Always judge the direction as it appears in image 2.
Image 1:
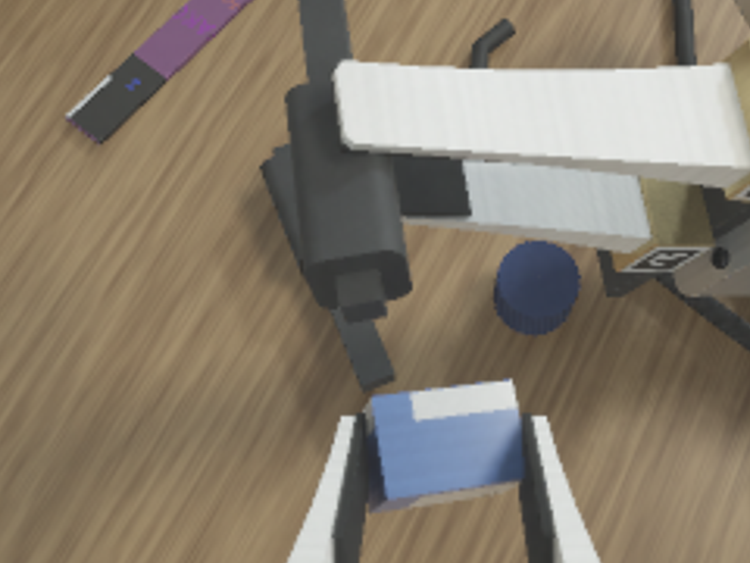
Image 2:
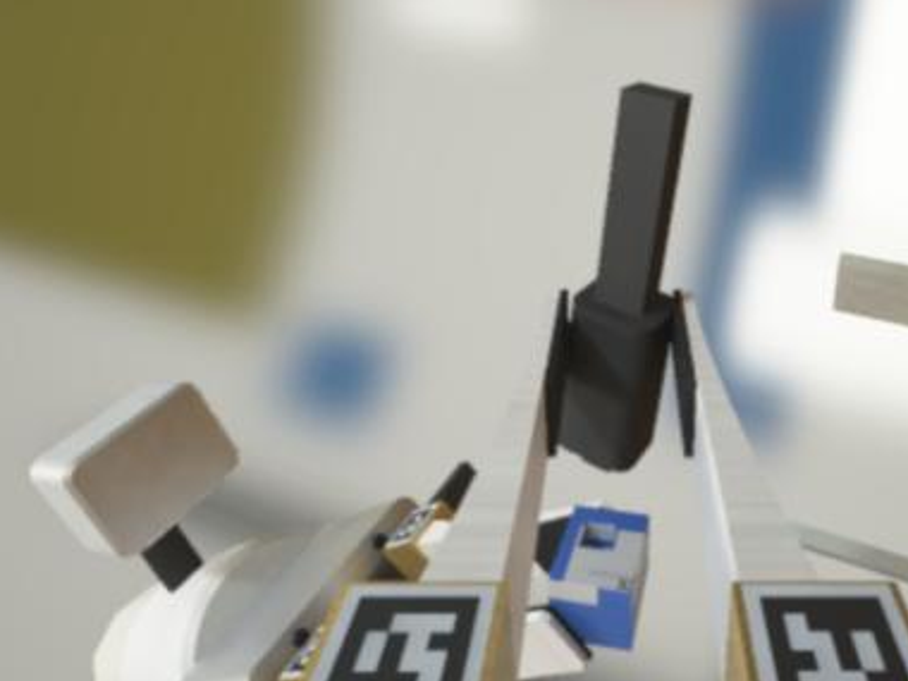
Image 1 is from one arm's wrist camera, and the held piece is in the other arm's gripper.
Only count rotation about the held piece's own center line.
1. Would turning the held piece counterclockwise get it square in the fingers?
yes
